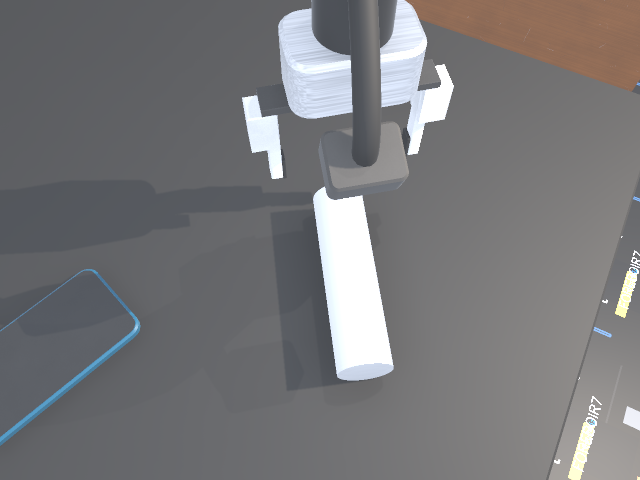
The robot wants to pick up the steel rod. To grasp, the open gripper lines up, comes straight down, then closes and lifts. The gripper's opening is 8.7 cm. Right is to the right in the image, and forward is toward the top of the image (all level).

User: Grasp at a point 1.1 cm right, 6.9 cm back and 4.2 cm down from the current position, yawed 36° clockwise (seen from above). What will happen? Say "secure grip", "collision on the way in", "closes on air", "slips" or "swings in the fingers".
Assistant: slips
